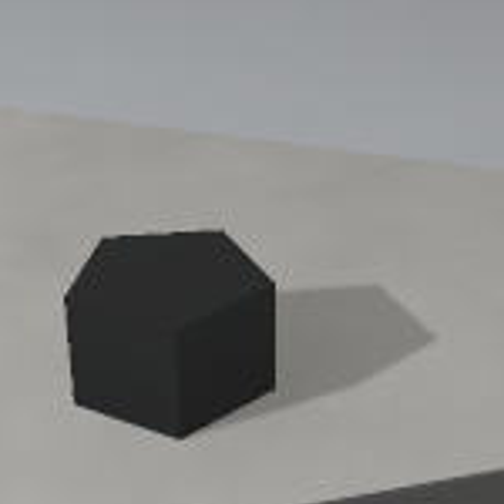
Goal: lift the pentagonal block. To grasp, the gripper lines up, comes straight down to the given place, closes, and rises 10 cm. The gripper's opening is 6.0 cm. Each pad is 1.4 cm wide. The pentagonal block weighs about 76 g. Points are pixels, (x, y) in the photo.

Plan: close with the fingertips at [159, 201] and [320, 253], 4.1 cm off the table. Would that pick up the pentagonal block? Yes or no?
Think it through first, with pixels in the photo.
Way in: clear.
Between the pads: nothing. They close 0.4 cm short of it.
Answer: No
